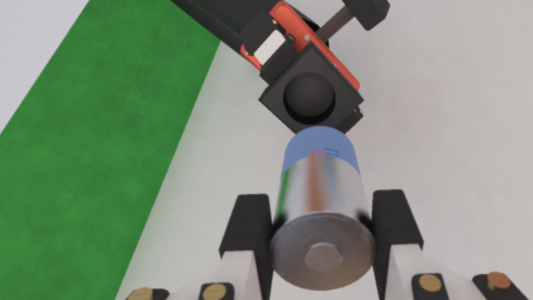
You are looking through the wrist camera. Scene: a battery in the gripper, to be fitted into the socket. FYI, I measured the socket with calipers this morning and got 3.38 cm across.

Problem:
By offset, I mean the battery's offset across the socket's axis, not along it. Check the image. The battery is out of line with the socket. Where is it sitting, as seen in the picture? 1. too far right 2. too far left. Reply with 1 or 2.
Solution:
1
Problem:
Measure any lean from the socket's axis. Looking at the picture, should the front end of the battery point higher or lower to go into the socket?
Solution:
lower
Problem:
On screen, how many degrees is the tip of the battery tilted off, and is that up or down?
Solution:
6.5°, up
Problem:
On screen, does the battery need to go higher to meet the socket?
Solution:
Yes
